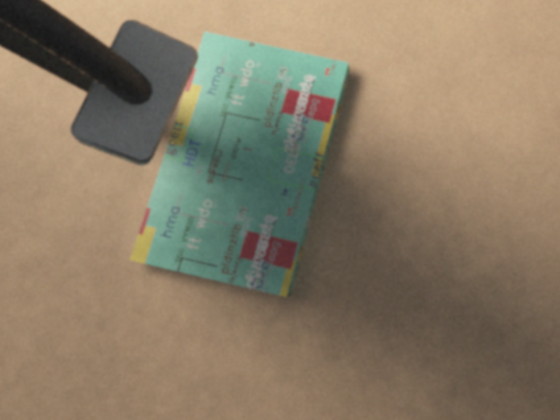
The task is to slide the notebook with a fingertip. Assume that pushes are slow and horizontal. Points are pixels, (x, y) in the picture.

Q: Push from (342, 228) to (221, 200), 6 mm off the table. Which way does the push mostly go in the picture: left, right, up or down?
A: left

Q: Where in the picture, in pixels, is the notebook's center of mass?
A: (246, 159)

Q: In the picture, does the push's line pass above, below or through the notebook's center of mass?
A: Below it

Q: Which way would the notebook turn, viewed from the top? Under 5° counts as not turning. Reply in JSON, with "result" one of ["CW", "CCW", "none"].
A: {"result": "CW"}
